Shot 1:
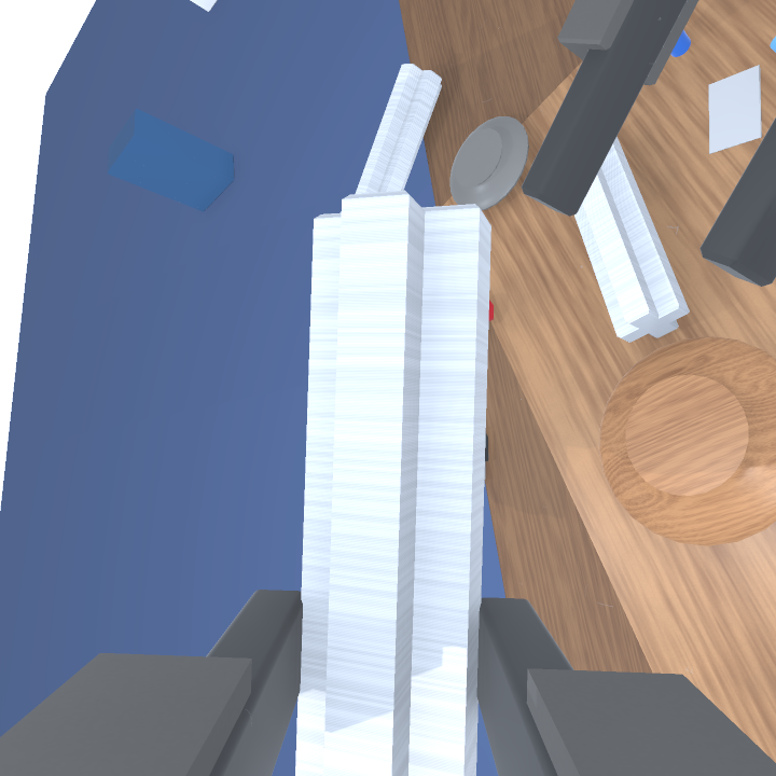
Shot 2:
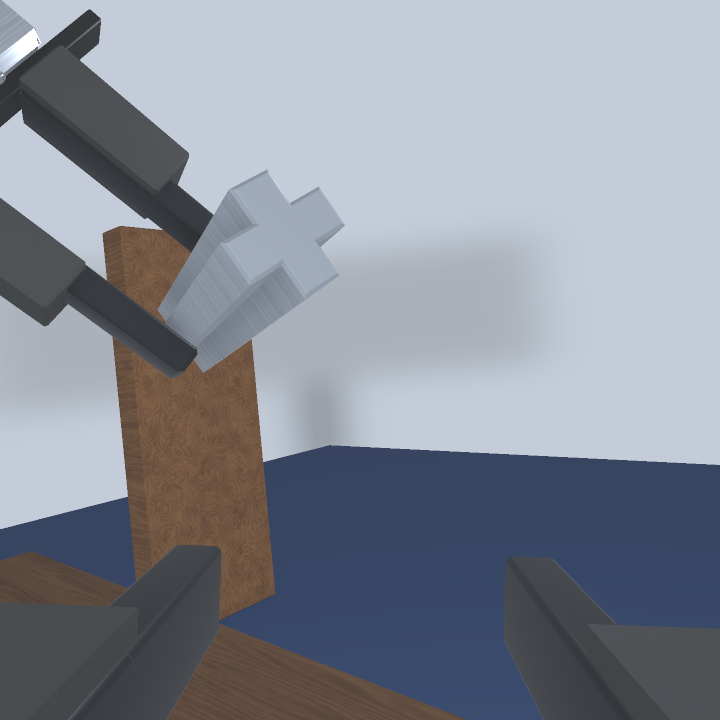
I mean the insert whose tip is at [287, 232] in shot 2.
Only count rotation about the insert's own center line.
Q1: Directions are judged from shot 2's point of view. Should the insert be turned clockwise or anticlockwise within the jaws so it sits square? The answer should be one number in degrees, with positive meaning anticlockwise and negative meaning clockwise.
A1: 18
